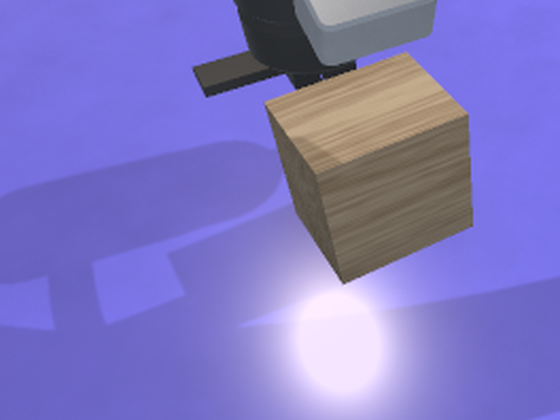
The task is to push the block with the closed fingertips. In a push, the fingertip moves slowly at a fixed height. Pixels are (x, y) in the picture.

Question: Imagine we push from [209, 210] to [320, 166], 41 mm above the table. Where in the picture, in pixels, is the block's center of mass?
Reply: [374, 167]

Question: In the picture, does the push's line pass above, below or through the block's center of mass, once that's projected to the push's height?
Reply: Above it

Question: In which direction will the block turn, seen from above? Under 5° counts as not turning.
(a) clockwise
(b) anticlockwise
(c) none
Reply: a
